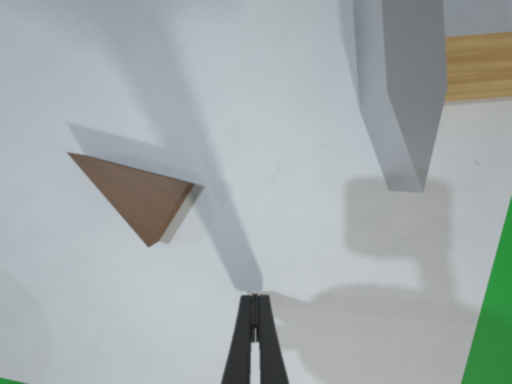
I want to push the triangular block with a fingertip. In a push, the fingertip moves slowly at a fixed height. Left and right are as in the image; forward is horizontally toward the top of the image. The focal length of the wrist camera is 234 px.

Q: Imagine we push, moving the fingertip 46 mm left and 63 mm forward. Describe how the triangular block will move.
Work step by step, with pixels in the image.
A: The push goes from [255, 300] to [168, 184].
In the image, it goes mostly up.
The center of mass is at [140, 194].
The push's line passes right of the center of mass.
Pushing up, right of the center of mass, turns it counterclockwise.
Answer: It slides, and turns counterclockwise by about 25° (seen from above).
